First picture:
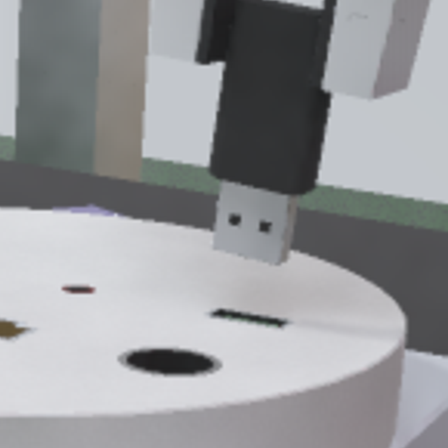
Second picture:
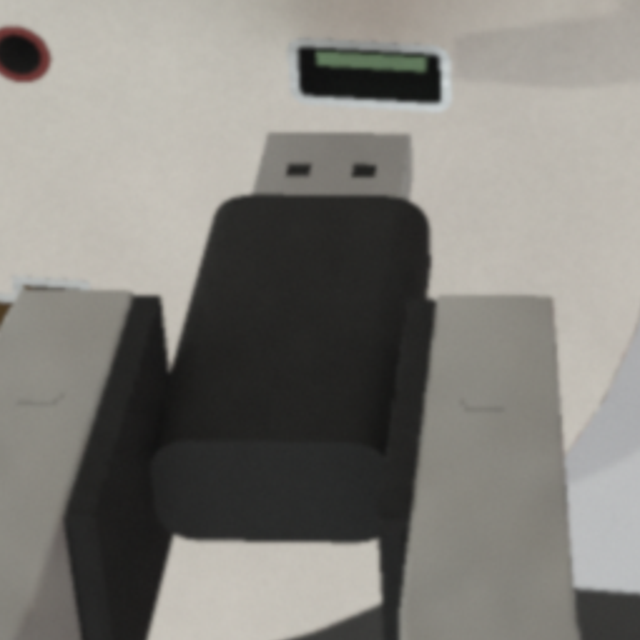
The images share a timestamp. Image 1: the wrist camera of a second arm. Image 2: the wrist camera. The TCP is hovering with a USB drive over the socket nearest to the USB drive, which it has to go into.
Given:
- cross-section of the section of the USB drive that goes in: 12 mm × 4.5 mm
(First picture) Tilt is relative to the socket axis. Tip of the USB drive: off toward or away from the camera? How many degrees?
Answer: Away, 2°
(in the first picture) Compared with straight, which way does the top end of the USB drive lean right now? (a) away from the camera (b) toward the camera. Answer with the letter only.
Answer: b
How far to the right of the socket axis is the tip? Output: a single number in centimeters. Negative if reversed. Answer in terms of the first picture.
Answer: -0.1
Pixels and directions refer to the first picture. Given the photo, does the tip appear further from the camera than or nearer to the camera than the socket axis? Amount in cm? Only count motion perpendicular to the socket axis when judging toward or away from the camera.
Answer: Nearer, 0.1 cm
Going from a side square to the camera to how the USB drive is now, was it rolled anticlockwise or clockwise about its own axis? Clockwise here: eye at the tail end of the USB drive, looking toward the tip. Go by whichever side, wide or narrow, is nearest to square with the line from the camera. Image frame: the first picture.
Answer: Clockwise
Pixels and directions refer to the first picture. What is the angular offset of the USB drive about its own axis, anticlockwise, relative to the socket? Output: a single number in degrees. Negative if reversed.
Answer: 0
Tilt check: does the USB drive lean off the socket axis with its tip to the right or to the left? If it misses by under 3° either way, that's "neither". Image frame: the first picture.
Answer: Left
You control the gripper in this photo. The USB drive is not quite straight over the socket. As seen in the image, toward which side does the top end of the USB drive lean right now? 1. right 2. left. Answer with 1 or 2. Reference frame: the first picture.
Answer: 1
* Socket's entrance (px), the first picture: (249, 318)
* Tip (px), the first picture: (249, 255)
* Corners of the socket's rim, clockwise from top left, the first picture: (207, 315), (220, 309), (290, 321), (279, 327)
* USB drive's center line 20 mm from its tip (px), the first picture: (269, 133)
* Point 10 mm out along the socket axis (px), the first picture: (253, 259)
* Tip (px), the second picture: (340, 153)
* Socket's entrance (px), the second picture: (369, 75)
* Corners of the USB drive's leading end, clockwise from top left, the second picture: (267, 130), (411, 131), (413, 176), (270, 174)
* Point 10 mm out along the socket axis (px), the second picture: (346, 138)
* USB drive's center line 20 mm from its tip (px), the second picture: (310, 304)
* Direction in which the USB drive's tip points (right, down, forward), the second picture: [0.02, -0.48, 0.88]
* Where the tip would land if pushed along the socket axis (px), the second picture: (365, 84)
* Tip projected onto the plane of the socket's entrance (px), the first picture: (244, 319)
